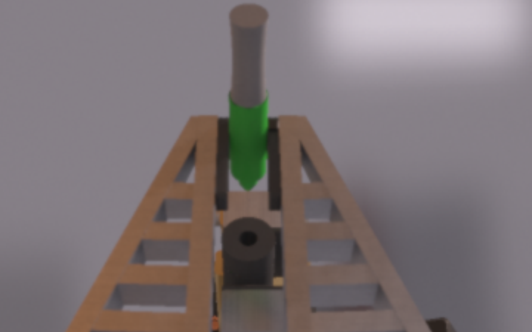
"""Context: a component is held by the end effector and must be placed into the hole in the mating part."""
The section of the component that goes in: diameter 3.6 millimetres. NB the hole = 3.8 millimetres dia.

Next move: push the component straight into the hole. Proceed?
Yes. It's lined up and straight, so slide it straight in.
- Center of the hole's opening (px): (248, 238)
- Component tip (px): (247, 187)
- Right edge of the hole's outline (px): (257, 238)
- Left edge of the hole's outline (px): (238, 238)
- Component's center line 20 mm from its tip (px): (248, 111)
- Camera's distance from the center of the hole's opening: 14.8 cm
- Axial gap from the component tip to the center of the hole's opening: 16.4 mm
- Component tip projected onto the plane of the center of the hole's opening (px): (248, 238)
